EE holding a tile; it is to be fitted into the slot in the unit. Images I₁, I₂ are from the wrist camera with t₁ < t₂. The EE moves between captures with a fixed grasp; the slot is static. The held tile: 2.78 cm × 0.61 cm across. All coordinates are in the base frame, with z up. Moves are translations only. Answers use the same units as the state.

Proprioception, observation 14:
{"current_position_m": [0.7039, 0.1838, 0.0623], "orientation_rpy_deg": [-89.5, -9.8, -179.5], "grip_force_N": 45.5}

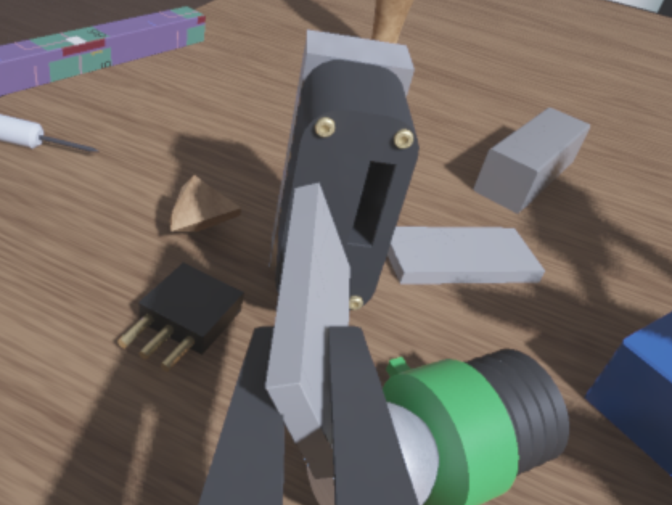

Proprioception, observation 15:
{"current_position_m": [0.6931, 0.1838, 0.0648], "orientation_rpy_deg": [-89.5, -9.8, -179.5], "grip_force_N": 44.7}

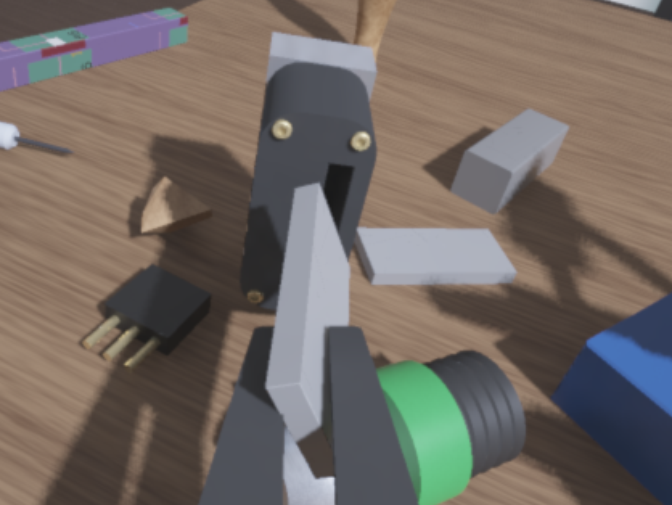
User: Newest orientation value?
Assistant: [-89.5, -9.8, -179.5]
